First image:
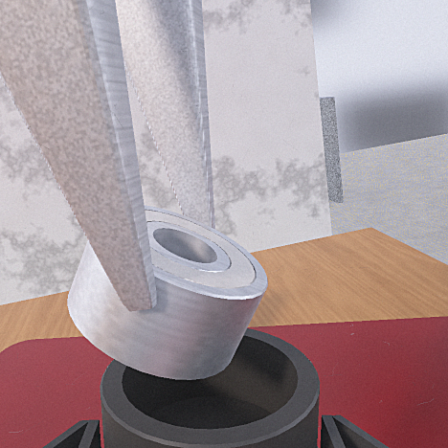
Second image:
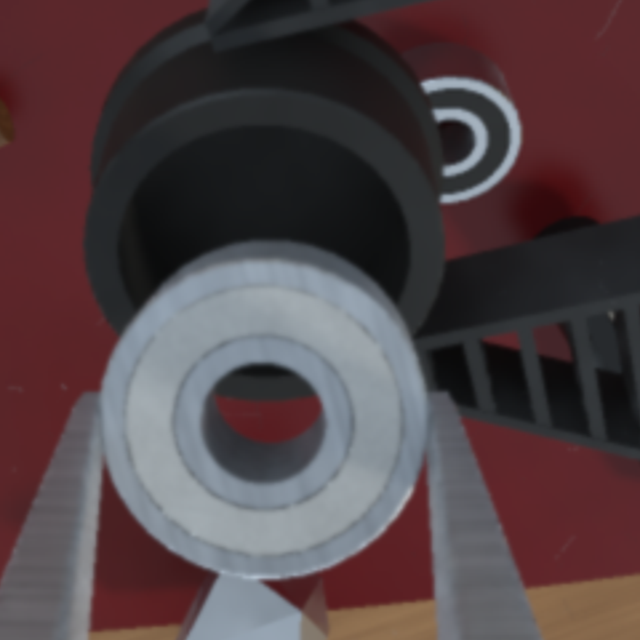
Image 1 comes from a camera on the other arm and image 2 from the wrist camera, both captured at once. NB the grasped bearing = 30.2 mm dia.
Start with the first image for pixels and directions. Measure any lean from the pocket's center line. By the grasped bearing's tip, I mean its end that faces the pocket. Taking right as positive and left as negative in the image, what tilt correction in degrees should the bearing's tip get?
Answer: 23°

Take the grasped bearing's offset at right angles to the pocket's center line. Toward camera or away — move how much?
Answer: 2.5 mm toward the camera.

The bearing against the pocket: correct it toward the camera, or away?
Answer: toward the camera

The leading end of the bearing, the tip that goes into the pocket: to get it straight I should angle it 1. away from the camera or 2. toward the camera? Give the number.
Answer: 2

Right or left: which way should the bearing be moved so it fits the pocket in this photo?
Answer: right

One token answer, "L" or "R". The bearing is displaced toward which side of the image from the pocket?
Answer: L
